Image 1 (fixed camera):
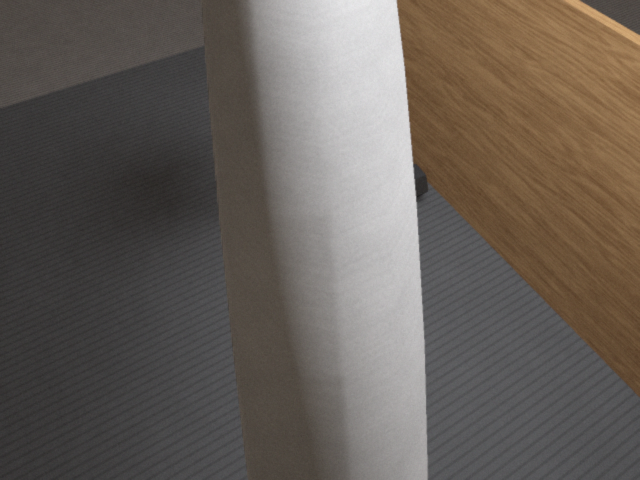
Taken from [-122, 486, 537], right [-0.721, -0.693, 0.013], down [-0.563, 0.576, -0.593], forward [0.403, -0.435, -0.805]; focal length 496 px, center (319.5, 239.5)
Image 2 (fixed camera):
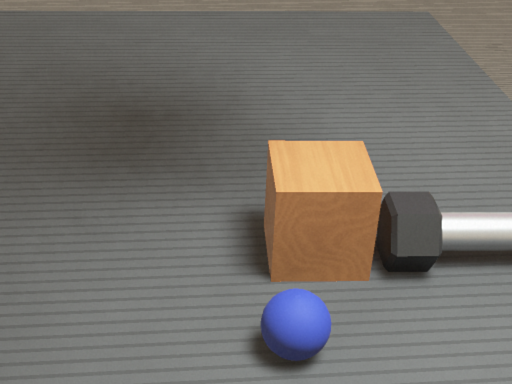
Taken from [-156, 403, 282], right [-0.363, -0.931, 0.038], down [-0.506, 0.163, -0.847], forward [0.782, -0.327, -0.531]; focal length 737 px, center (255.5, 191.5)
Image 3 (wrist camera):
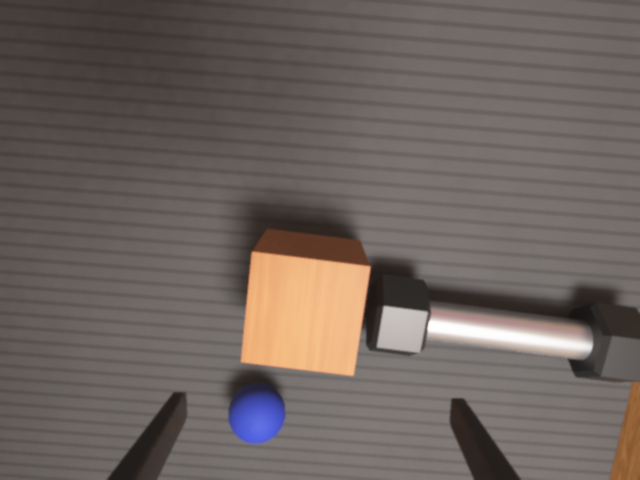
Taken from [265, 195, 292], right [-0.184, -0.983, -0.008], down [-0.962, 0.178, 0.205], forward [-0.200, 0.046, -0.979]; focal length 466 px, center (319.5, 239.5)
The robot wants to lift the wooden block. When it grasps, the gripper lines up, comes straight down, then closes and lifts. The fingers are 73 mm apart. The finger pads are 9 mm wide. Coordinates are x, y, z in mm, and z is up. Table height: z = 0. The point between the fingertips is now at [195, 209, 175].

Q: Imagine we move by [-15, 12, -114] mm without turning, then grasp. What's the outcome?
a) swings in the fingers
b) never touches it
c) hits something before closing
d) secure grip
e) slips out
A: d
